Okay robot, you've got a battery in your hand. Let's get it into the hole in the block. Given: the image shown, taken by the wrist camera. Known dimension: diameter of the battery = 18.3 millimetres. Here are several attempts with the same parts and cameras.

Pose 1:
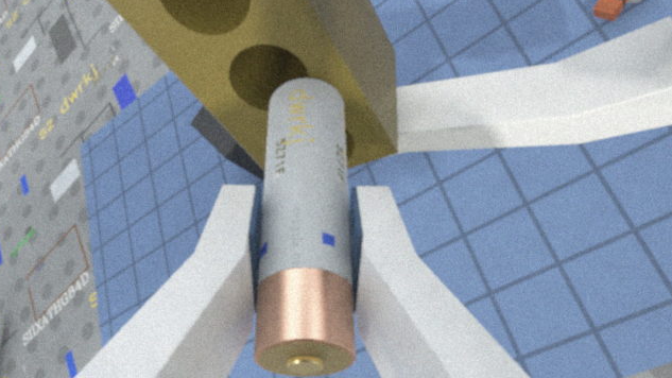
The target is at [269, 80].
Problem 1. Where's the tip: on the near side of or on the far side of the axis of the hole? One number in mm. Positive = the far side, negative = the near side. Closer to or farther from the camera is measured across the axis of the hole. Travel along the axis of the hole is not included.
5.8
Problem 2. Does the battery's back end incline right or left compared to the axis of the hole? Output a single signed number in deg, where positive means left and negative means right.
-4
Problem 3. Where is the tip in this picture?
[306, 108]
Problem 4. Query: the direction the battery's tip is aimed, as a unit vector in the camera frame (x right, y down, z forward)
[0.00, -0.85, 0.53]

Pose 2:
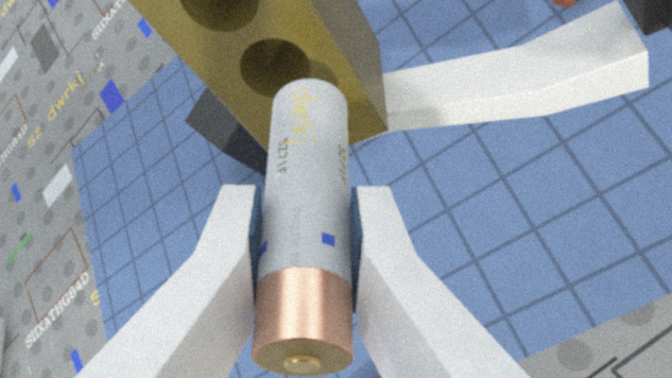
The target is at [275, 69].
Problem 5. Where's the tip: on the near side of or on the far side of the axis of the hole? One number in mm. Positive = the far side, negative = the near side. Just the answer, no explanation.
-2.9
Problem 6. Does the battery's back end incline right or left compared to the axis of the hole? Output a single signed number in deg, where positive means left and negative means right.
1
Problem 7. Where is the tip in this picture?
[310, 108]
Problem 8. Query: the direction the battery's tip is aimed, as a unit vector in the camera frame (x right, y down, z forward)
[0.02, -0.84, 0.53]

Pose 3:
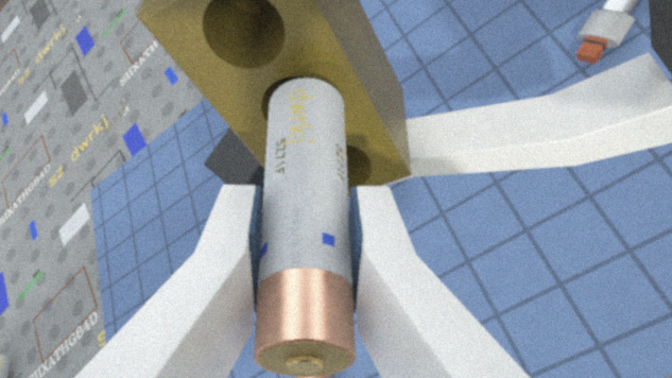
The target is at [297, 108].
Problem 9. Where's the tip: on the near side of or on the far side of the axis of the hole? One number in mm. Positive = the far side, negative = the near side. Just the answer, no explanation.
-5.4
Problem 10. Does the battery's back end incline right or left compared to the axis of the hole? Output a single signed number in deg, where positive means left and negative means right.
-3
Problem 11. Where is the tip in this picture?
[306, 108]
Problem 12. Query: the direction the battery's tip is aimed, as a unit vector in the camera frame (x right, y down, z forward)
[0.00, -0.85, 0.53]

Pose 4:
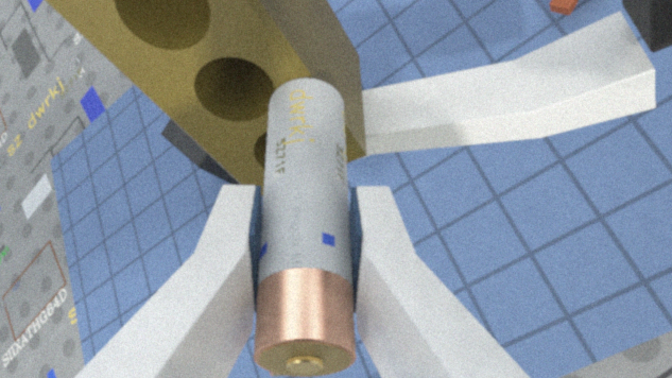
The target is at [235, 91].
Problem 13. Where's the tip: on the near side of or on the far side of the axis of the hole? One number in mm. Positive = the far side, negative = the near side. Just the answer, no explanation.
2.9
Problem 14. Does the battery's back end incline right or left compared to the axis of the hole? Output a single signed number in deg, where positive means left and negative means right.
0
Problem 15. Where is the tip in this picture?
[306, 108]
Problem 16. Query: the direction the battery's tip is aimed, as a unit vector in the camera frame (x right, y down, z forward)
[0.00, -0.85, 0.53]

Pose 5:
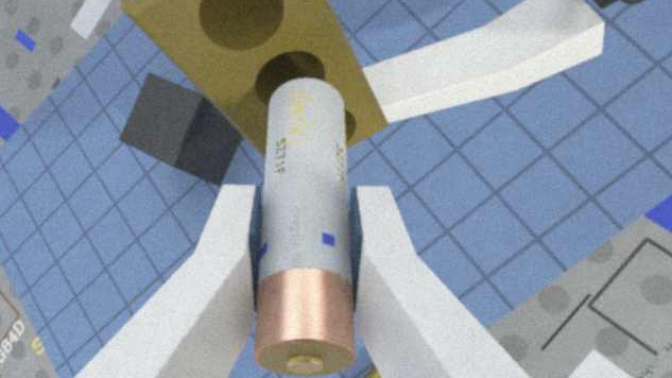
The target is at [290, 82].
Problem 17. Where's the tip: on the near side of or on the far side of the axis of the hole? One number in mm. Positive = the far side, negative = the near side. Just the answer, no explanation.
-1.9
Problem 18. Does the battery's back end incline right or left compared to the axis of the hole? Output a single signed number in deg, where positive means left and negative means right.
15
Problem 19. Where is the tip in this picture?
[306, 108]
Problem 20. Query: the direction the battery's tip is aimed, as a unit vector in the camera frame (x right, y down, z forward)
[0.00, -0.85, 0.53]

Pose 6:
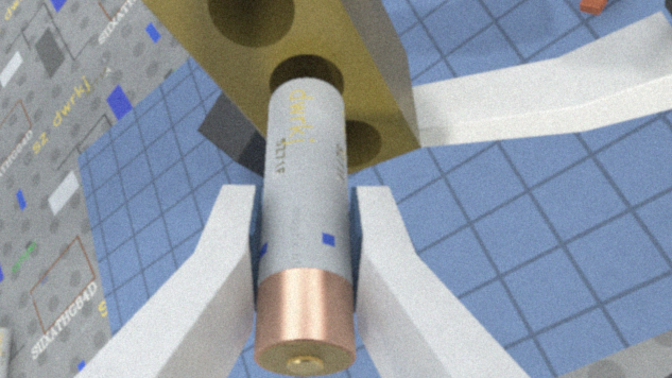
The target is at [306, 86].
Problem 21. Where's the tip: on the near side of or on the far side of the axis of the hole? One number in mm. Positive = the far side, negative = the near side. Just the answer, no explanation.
0.0
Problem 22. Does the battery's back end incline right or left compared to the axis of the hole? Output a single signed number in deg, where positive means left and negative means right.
0
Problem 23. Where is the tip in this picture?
[306, 108]
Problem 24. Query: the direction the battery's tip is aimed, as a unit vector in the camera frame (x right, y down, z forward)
[0.00, -0.85, 0.53]

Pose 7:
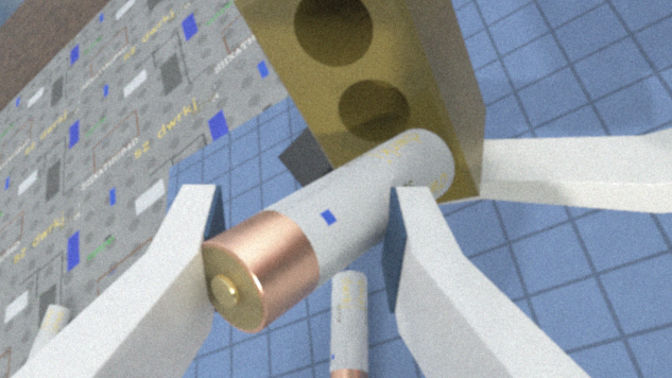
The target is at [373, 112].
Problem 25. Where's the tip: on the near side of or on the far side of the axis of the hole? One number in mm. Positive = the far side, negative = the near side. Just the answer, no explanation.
4.2
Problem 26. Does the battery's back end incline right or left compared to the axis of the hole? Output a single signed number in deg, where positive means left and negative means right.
27
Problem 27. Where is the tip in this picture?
[421, 164]
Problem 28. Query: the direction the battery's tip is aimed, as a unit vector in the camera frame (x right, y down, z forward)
[0.65, -0.45, 0.62]

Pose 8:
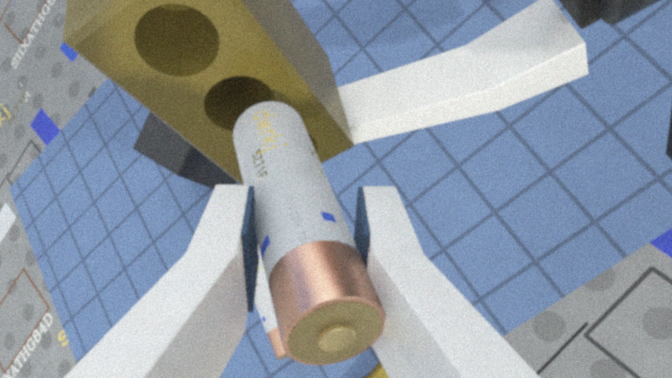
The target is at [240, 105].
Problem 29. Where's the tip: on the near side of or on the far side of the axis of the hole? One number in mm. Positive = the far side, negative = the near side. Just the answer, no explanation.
-0.2
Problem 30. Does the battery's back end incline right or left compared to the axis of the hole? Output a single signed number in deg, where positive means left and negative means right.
-4
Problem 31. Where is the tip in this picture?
[268, 133]
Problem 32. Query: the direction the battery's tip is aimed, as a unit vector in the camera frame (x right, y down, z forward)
[-0.23, -0.69, 0.68]
